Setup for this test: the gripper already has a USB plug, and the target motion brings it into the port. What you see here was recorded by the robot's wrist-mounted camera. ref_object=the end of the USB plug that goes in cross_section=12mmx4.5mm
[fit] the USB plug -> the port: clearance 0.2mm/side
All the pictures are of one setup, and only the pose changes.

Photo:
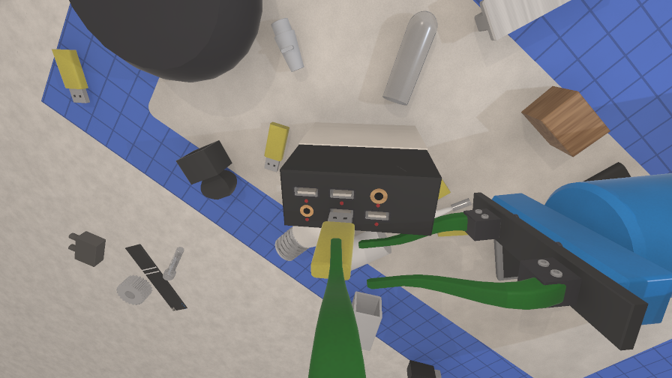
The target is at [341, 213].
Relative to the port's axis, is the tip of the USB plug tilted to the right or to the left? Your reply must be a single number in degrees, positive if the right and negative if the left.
0
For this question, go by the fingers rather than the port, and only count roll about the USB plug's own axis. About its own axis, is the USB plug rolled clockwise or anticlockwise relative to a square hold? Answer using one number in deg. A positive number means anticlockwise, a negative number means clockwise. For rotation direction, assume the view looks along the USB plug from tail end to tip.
0
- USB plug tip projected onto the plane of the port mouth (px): [341, 213]
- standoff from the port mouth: 3 mm

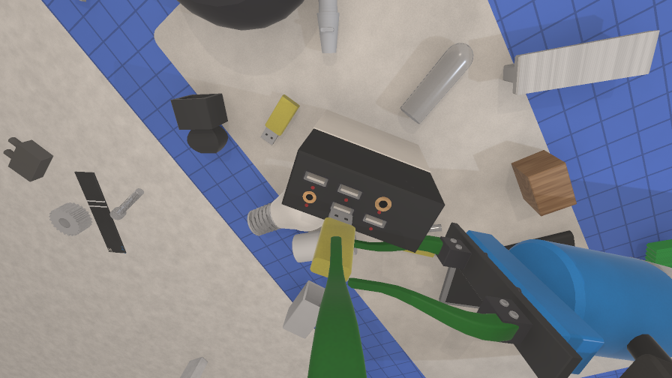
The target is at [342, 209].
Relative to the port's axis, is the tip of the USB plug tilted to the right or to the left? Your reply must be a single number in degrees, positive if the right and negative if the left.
0
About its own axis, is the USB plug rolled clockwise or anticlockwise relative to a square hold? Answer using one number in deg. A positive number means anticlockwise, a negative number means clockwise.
-19
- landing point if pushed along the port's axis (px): [341, 209]
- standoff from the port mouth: 6 mm

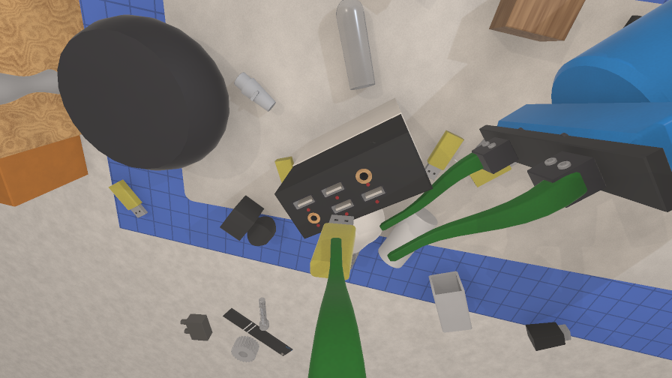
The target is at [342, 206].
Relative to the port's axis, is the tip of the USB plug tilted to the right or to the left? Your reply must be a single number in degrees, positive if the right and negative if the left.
2
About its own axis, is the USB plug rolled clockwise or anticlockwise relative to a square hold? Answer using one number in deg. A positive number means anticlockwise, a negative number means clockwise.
0
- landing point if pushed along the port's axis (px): [344, 207]
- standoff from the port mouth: 12 mm

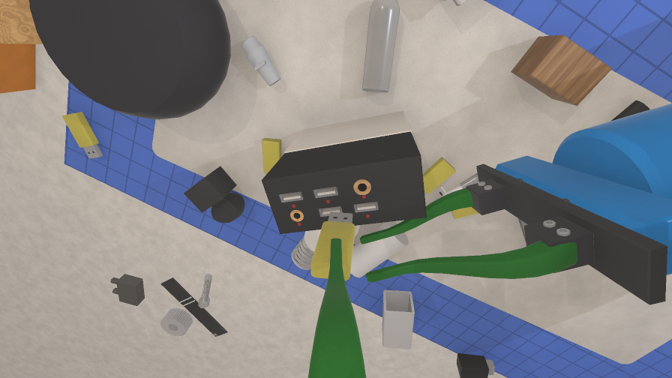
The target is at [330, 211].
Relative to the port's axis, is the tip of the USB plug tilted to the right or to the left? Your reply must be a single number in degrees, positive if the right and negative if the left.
0
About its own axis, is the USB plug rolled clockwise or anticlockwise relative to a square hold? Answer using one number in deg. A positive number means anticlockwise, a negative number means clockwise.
0
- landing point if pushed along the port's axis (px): [341, 214]
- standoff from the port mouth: 1 mm

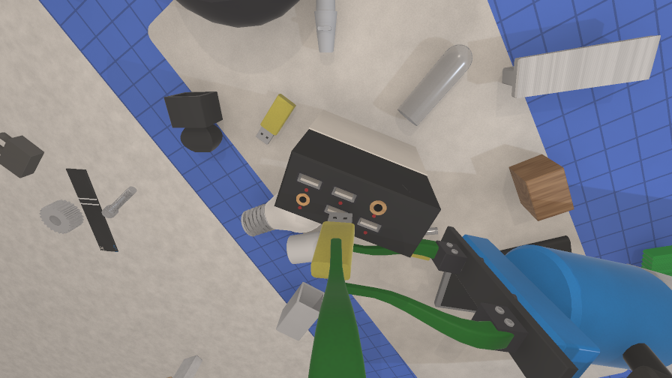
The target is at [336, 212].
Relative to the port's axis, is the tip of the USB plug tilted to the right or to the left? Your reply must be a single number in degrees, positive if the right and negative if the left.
0
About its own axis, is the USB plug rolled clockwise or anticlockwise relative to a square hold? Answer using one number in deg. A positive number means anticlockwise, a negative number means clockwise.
0
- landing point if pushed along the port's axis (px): [341, 214]
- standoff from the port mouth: 2 mm

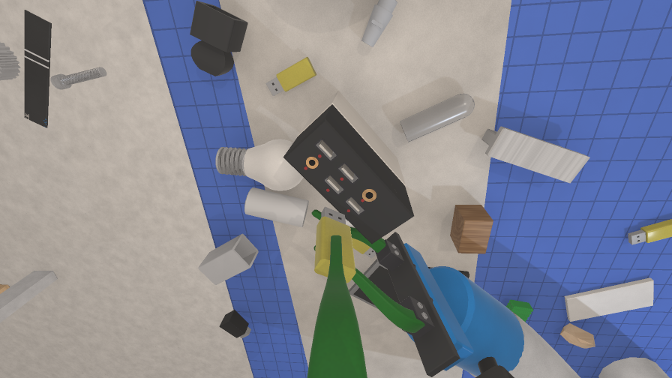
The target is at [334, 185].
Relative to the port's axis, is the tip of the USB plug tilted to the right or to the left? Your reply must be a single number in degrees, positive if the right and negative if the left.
-6
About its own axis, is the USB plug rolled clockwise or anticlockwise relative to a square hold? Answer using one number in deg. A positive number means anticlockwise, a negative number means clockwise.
-27
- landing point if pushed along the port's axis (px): [337, 191]
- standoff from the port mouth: 27 mm

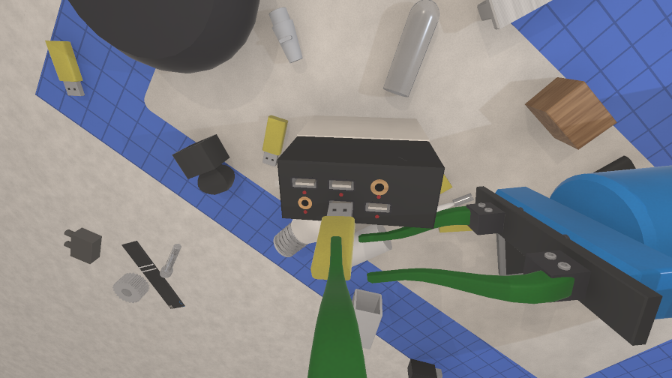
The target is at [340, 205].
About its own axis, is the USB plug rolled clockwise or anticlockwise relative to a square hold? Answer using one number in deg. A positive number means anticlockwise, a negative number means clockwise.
4
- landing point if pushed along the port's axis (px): [341, 205]
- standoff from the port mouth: 1 mm

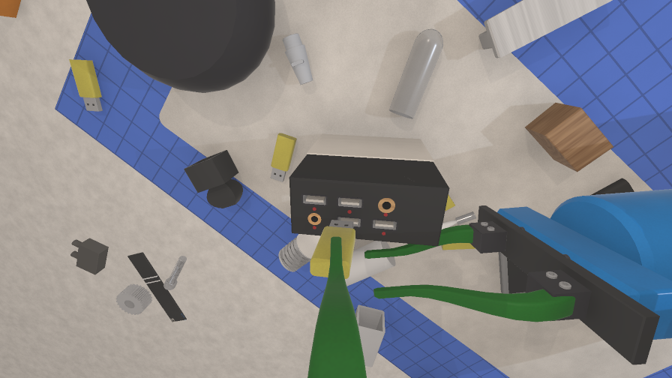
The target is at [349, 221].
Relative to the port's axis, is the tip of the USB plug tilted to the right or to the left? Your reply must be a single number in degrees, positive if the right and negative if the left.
2
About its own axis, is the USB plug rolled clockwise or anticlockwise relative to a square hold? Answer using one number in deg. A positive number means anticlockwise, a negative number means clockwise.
0
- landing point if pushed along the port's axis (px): [342, 221]
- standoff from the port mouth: 3 mm
